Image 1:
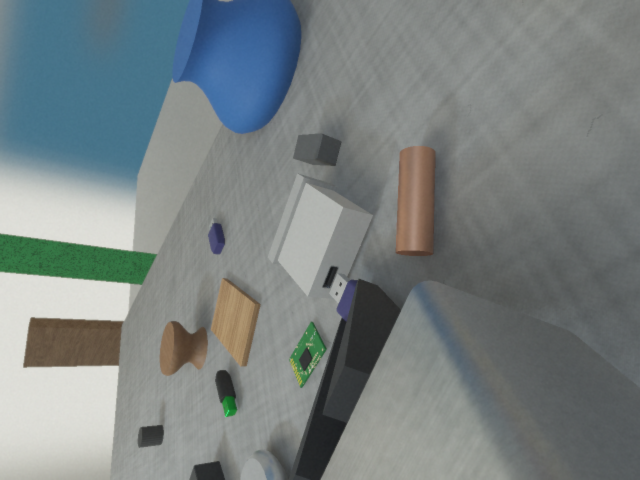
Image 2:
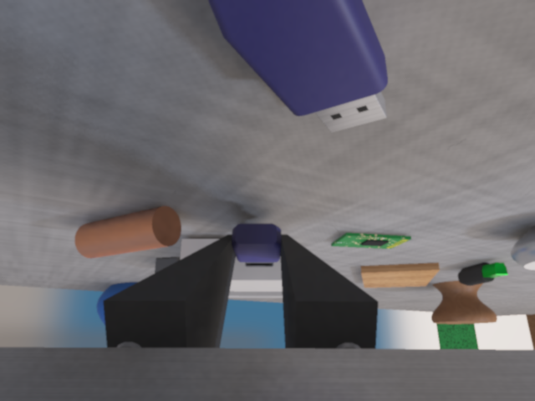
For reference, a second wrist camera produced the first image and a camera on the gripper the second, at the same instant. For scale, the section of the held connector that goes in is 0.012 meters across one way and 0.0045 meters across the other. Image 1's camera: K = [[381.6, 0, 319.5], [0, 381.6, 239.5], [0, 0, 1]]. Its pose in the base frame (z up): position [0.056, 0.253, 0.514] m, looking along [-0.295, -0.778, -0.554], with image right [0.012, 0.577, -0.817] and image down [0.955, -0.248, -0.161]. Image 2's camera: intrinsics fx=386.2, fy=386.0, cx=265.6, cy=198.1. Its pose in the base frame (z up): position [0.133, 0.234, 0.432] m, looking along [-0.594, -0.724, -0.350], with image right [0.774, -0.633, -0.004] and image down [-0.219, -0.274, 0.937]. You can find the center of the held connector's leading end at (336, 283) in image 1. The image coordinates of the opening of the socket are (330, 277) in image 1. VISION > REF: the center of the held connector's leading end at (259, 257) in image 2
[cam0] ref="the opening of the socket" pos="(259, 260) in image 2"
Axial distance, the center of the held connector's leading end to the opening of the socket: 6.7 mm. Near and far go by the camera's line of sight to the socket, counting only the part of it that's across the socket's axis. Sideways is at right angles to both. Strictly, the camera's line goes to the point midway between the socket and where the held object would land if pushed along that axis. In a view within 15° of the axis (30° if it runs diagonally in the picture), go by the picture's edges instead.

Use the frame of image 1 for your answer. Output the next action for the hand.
It's lined up and straight, so slide it straight in.
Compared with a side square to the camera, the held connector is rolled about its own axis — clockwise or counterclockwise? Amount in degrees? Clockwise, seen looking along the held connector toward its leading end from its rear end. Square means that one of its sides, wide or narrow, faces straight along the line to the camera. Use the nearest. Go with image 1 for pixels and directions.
29° counterclockwise
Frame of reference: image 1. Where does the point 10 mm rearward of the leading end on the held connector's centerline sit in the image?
(346, 293)
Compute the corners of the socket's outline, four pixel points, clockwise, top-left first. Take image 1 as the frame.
(330, 266), (338, 267), (329, 288), (322, 287)
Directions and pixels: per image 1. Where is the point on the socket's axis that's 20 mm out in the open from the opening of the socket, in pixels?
(350, 297)
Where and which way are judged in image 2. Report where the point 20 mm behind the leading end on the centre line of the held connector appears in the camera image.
(257, 247)
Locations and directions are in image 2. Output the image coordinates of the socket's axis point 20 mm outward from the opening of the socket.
(258, 251)
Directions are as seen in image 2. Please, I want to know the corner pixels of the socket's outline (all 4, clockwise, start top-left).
(246, 255), (272, 255), (272, 265), (246, 265)
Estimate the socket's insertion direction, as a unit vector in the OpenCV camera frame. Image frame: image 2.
[0.01, 0.35, 0.94]
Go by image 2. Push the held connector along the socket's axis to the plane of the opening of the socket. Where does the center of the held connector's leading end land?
(259, 260)
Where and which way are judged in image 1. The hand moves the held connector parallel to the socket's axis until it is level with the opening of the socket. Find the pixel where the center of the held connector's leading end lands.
(330, 277)
